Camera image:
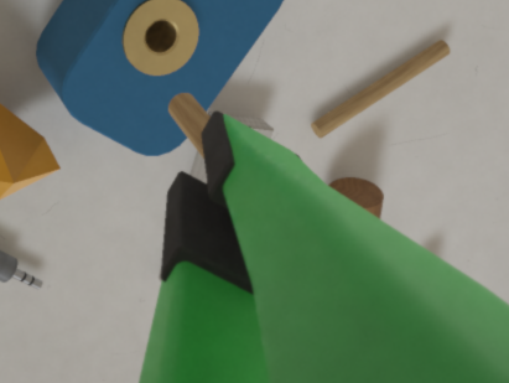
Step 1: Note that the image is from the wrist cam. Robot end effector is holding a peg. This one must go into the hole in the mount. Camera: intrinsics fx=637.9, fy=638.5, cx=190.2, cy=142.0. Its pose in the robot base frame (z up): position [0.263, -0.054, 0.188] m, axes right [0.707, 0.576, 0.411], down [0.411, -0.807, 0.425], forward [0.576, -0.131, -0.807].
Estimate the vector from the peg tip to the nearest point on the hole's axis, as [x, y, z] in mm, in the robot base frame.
[-2.0, 10.1, 0.0]
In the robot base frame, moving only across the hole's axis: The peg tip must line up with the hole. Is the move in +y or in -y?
+y
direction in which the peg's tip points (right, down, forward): [-0.40, -0.53, 0.75]
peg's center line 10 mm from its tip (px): (198, 126)
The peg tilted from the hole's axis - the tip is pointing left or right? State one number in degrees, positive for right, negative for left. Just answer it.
1
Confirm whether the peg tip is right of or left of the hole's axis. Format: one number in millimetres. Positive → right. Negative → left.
-5
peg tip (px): (181, 105)
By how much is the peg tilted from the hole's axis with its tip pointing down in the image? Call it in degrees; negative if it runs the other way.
-7
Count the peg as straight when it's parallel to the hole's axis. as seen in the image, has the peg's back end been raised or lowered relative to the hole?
it's been lowered.
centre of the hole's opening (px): (162, 37)
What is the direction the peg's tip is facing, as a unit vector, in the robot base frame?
[-0.07, 0.10, -0.99]
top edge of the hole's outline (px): (161, 21)
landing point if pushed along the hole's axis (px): (146, 71)
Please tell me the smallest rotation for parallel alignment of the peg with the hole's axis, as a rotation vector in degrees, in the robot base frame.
[-6, -4, 0]
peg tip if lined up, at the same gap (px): (200, 67)
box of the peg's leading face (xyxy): [168, 92, 195, 118]
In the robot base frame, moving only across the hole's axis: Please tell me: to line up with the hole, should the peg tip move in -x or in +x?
-x
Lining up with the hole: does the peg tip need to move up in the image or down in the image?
up
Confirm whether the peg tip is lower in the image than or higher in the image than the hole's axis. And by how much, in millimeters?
lower, 9 mm
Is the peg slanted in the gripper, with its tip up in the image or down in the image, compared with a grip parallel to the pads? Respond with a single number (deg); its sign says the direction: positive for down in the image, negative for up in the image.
-6
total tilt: 7°
